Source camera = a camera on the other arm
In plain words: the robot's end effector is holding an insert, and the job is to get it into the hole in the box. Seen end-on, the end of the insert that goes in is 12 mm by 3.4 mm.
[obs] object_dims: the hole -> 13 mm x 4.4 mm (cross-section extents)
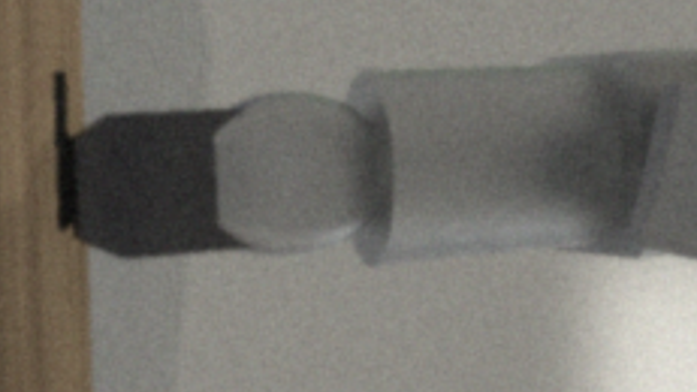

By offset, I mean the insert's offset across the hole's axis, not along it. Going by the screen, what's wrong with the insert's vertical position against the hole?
It's low
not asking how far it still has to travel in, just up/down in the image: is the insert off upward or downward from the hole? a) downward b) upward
a
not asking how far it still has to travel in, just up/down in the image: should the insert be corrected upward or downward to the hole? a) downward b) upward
b
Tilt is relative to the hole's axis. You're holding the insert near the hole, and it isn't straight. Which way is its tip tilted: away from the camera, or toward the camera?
toward
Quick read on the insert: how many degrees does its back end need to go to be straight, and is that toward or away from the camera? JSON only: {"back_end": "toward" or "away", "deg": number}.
{"back_end": "toward", "deg": 31.3}
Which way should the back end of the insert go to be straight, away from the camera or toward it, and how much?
Toward the camera, 31.3 degrees.
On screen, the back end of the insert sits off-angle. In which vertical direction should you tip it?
Down
